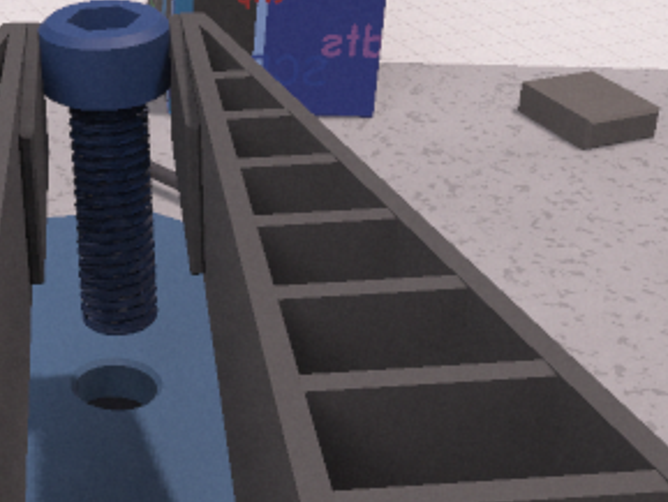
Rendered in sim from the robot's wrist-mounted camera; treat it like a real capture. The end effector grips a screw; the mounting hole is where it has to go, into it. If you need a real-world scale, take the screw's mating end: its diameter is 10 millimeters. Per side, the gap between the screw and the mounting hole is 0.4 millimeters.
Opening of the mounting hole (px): (116, 383)
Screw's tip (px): (119, 316)
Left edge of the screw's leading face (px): (82, 318)
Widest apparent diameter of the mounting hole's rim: 82 px
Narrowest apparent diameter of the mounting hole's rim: 46 px
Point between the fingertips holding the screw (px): (107, 83)
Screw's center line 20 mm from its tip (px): (112, 175)
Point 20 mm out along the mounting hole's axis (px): (122, 248)
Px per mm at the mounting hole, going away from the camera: 4.3
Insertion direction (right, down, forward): [-0.05, 0.93, 0.37]
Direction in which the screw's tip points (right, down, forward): [0.04, 0.93, 0.37]
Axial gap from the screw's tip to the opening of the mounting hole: 11.0 mm

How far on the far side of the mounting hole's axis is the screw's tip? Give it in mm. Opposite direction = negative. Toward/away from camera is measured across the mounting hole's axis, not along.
-1.5

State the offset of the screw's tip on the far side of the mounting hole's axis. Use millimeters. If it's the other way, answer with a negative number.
-1.5
